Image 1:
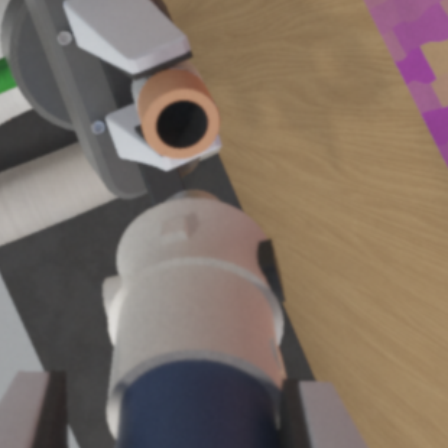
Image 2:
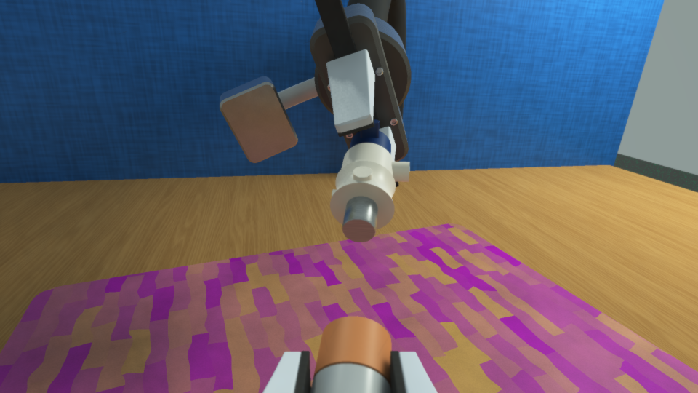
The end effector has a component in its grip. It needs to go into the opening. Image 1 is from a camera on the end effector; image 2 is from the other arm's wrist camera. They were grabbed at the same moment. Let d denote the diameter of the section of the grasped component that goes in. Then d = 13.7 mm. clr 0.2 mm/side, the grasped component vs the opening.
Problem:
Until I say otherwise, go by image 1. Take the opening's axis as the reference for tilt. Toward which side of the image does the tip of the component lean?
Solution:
Right
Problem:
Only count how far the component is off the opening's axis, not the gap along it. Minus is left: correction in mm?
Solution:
5.0 mm
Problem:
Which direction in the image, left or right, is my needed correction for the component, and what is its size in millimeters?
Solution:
Right, 5.0 mm
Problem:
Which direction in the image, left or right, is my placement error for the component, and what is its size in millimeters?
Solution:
Left, 5.0 mm
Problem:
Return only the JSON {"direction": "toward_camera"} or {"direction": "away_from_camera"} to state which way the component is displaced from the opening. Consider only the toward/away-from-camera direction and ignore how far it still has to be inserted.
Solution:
{"direction": "toward_camera"}
